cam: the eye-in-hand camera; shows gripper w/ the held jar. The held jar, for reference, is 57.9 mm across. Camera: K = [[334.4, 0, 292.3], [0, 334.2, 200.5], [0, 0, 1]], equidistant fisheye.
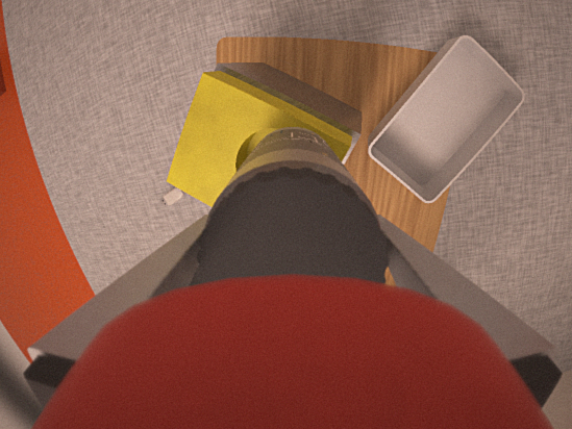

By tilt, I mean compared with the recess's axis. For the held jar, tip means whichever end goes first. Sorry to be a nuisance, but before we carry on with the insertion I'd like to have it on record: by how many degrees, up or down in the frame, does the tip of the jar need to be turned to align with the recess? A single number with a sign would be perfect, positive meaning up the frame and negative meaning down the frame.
+6°
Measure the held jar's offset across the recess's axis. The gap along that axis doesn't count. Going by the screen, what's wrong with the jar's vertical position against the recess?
It's high
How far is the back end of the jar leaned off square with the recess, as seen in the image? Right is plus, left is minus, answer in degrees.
12°
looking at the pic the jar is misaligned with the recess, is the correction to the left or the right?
to the left
